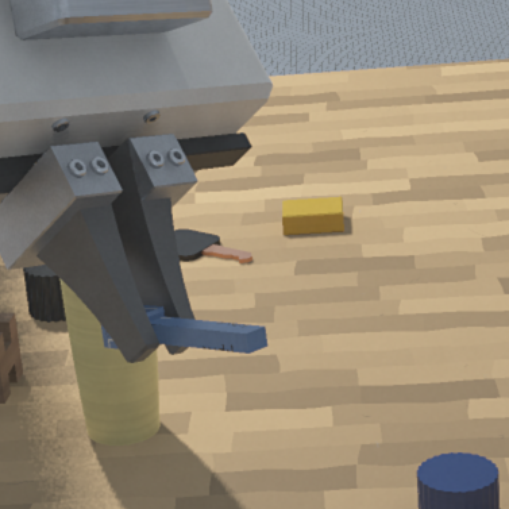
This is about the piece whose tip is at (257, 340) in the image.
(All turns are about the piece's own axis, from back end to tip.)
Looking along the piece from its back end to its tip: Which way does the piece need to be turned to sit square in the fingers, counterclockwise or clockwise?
Counterclockwise
